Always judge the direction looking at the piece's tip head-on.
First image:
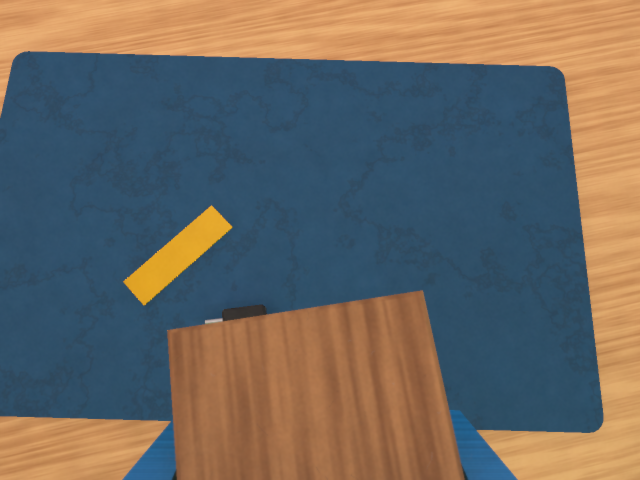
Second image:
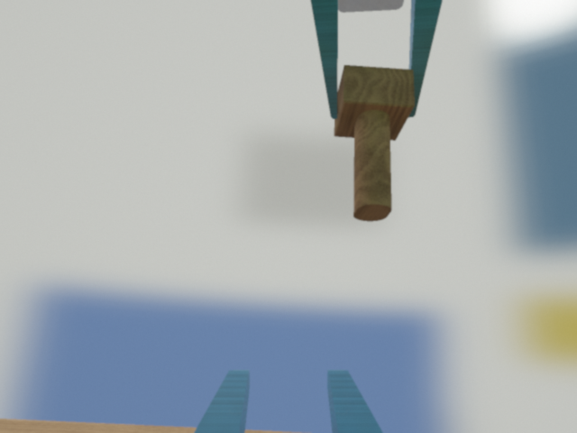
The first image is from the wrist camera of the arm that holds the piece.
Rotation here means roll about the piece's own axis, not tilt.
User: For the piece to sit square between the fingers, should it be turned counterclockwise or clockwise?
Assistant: Counterclockwise
